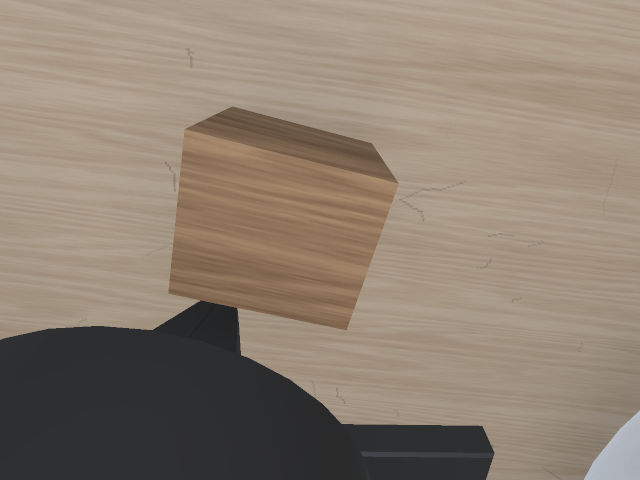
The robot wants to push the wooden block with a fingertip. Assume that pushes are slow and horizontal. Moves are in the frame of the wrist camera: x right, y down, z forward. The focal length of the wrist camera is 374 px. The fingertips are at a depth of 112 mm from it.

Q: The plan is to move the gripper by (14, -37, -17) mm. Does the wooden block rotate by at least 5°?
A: Yes.

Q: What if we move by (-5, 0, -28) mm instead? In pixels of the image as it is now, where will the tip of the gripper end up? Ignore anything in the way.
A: (171, 332)

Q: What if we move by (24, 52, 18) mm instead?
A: (306, 449)
